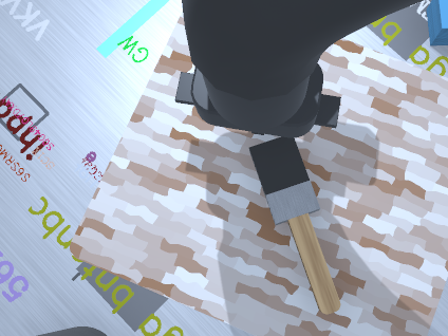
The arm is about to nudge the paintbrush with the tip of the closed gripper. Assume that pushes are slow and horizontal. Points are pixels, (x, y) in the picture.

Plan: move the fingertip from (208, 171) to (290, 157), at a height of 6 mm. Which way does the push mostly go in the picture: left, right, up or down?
right

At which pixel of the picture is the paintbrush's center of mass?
(295, 211)

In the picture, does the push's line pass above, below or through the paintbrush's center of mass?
Above it

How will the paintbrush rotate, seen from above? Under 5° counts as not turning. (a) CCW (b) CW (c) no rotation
b
